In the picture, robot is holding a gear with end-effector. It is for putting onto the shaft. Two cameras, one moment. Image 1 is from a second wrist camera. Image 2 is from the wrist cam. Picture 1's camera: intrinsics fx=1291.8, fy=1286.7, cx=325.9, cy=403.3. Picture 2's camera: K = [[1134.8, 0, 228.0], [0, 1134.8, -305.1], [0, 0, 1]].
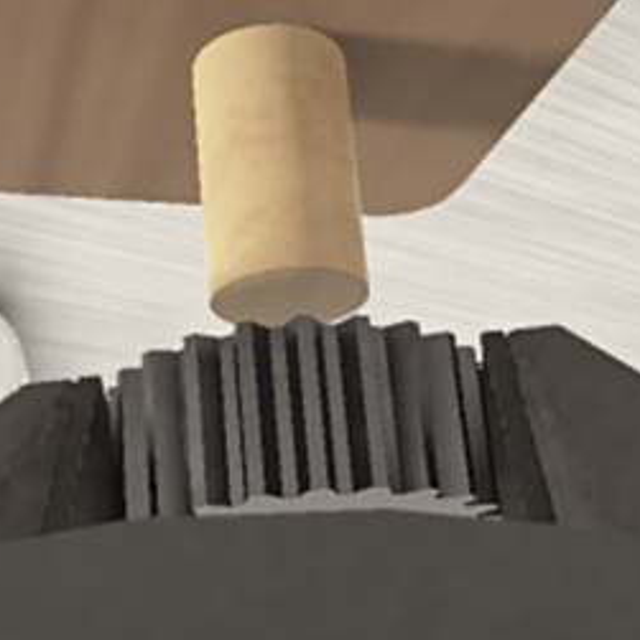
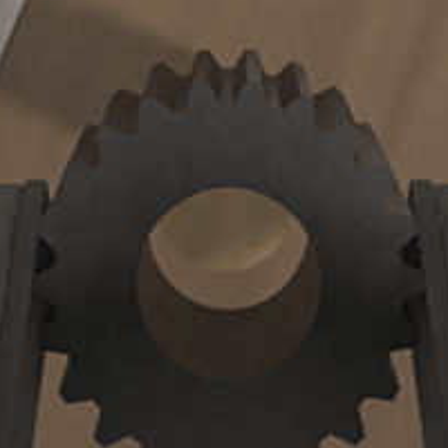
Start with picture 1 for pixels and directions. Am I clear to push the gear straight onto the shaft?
Yes. It's lined up and straight, so push it straight on.
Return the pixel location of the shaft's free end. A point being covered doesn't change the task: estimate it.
(290, 300)
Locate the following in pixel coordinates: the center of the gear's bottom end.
(295, 385)
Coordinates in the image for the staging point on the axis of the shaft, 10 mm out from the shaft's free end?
(302, 434)
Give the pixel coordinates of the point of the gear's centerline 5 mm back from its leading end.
(301, 454)
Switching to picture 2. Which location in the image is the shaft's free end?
(226, 196)
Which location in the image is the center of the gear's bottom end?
(228, 224)
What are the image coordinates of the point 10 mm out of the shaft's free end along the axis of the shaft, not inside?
(226, 242)
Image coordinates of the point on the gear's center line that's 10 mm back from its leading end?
(228, 278)
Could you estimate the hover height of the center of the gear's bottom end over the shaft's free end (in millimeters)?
6.4
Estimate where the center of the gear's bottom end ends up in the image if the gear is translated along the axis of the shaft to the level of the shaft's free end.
(228, 196)
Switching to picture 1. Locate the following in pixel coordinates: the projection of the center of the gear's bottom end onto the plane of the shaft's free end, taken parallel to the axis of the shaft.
(287, 300)
